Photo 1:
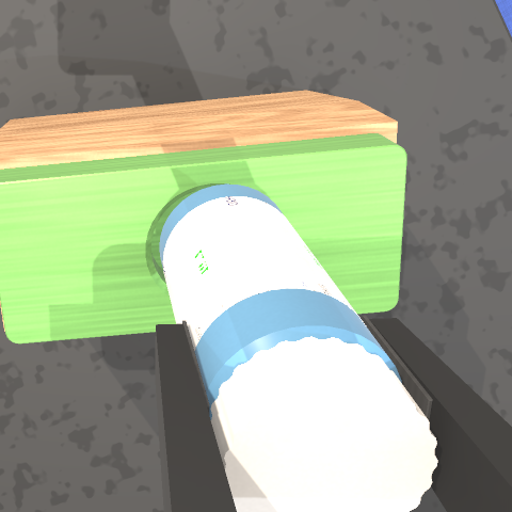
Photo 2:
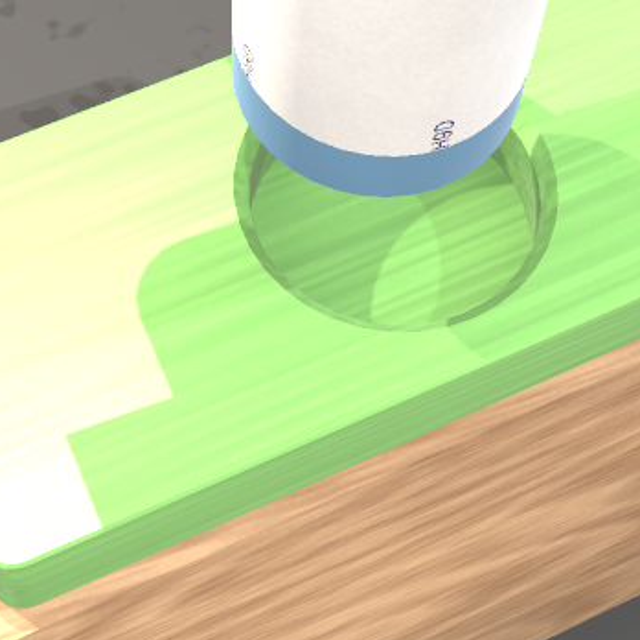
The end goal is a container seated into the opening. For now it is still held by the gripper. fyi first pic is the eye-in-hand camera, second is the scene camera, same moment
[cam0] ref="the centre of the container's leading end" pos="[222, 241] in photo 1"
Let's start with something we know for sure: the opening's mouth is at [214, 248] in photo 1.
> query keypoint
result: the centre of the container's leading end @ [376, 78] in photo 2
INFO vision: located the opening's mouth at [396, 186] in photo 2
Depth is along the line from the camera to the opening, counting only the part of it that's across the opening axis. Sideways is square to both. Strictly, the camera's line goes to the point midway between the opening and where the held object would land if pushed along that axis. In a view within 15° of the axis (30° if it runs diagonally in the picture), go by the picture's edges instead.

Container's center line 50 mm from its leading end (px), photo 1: [268, 340]
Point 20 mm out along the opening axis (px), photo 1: [227, 278]
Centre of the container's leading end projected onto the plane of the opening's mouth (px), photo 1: [213, 224]
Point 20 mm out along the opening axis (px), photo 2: [409, 98]

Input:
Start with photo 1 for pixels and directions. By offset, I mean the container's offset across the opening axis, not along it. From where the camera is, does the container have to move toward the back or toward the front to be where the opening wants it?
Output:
back
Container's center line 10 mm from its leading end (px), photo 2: [382, 31]

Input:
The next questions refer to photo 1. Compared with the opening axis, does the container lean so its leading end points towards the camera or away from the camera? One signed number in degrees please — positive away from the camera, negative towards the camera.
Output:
-1
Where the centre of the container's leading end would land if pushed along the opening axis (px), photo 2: [369, 137]

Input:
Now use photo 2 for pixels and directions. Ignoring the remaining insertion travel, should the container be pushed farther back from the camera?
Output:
No.

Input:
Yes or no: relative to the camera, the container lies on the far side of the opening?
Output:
Yes
